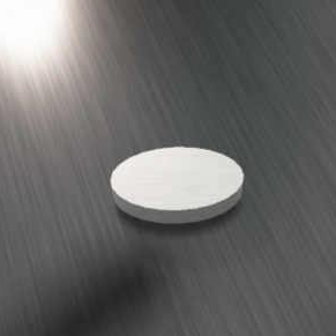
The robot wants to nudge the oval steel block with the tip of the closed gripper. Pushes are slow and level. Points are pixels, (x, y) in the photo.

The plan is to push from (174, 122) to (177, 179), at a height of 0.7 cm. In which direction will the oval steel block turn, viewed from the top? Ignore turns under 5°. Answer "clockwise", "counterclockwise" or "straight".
straight
